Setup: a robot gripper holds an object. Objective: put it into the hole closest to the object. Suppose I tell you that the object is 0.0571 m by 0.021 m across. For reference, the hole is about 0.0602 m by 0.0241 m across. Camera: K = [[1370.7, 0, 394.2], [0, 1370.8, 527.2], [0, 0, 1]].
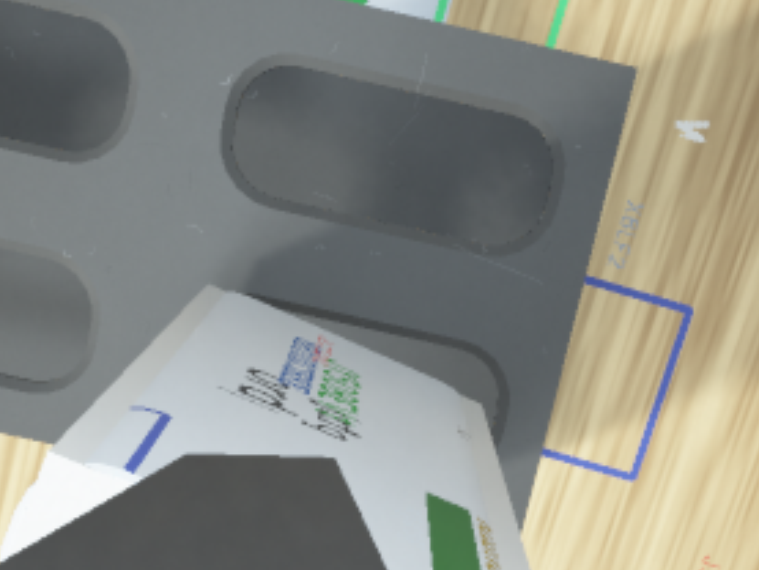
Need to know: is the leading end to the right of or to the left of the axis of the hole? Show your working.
Leading end at (324, 389), hole at (344, 388)
Gap along the axis ≈ 4.7 mm
Pushed straight in, it lands at (325, 385)
Its miss has a component of 18.2 px left
Scale that way ≈ 5.17 px/mm
Offset = 18.2 / 5.17 = 3.5 mm
Final answer: left

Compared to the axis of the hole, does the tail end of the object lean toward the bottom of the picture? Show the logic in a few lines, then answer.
Leading end at (324, 389)
30 mm back along its center line: (316, 425)
If it were straight, that would be at (313, 415)
The difference has a component of 10.0 px toward the bottom of the picture
At about 5.85 px/mm, that's 10.0 / 5.85 = 1.7 mm
Its tail end leans asin(1.7 / 30) = 3° that way, so its leading end points toward the top of the picture
Final answer: yes

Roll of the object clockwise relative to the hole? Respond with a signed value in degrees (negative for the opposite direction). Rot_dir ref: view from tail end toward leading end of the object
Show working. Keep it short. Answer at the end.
Across its leading end, its midline runs from (186, 328) to (459, 447)
Matched to the hole, that would run from (177, 357) to (468, 419)
So it's rolled about 12° clockwise
Final answer: +12

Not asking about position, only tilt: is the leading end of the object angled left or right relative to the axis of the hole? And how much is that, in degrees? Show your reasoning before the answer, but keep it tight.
Leading end at (324, 389)
30 mm back along its center line: (316, 425)
If it were straight, that would be at (313, 415)
The difference has a component of 2.6 px right
At about 5.91 px/mm, that's 2.6 / 5.91 = 0.4 mm
Its tail end leans asin(0.4 / 30) = 1° that way, so its leading end points left
Final answer: left, 1°

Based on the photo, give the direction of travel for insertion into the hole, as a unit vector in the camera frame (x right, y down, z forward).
[0.01, -0.25, 0.97]

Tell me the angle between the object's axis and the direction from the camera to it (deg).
12°

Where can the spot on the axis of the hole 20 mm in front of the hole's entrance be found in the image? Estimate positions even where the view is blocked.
(338, 405)
